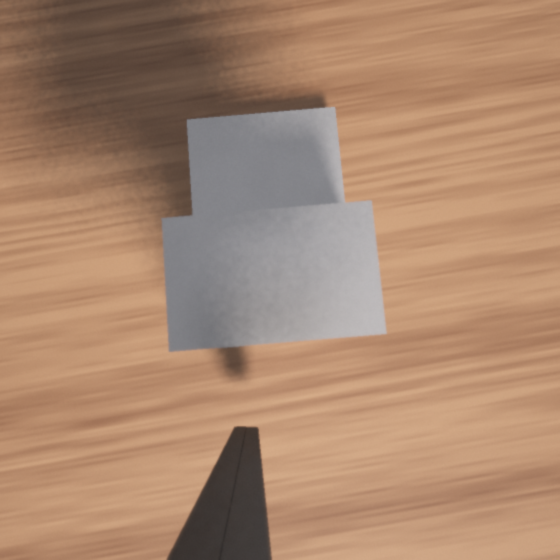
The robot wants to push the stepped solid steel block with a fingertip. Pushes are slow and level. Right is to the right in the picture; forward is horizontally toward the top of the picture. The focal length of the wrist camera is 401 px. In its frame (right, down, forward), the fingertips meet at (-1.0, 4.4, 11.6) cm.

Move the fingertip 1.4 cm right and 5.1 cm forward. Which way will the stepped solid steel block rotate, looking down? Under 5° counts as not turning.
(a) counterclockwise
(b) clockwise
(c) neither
a
